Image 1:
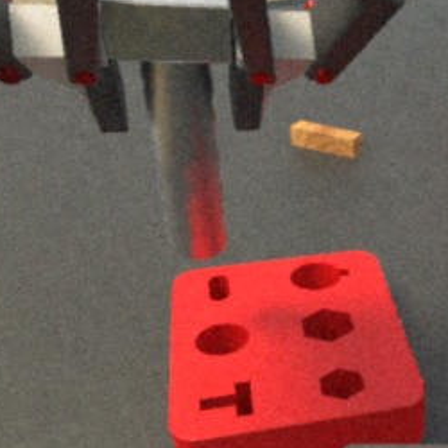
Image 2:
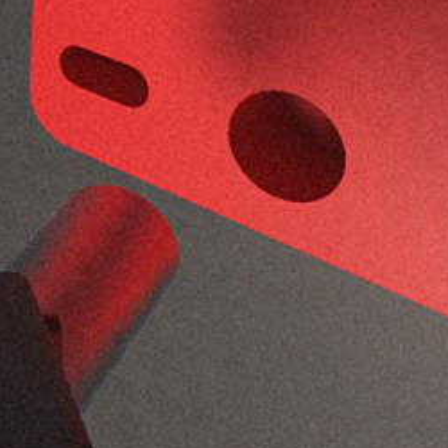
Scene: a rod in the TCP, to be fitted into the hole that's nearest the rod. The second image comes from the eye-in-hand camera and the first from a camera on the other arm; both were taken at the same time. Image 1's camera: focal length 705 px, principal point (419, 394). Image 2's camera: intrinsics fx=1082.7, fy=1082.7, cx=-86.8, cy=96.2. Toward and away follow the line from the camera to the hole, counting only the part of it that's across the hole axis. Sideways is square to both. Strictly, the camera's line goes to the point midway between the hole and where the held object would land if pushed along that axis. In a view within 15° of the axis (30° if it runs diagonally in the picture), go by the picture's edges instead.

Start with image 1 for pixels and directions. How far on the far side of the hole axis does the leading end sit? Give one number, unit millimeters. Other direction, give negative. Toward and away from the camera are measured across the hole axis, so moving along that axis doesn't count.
6.9

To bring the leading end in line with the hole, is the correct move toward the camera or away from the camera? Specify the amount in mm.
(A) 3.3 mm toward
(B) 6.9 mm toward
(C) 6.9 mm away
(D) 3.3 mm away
B

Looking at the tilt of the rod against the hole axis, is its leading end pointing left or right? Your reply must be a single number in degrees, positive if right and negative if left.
-4

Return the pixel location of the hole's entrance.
(222, 339)

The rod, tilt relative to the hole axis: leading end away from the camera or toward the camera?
Away

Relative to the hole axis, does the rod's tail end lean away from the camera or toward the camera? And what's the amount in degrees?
12 deg toward

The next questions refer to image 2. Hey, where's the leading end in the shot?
(114, 244)

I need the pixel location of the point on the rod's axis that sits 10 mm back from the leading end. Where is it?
(84, 282)

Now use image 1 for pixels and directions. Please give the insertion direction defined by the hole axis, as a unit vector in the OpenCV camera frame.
[-0.01, 0.74, 0.67]

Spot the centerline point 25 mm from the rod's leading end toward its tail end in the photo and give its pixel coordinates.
(189, 172)

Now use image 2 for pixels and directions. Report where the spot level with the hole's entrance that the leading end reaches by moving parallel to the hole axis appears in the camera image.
(241, 137)

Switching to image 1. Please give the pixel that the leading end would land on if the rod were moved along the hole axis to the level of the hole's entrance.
(217, 327)

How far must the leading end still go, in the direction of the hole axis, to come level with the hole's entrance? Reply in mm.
33.6 mm

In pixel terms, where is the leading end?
(198, 241)

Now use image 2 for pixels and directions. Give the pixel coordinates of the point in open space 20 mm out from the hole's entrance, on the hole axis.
(215, 210)

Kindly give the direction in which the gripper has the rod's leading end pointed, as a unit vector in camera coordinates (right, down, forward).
[0.52, -0.37, 0.77]

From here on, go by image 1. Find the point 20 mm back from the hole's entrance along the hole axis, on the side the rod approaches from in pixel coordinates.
(210, 289)

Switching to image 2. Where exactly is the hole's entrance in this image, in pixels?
(284, 147)

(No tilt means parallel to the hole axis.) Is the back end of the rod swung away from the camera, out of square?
No

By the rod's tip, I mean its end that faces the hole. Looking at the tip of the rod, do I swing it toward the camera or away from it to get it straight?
Toward
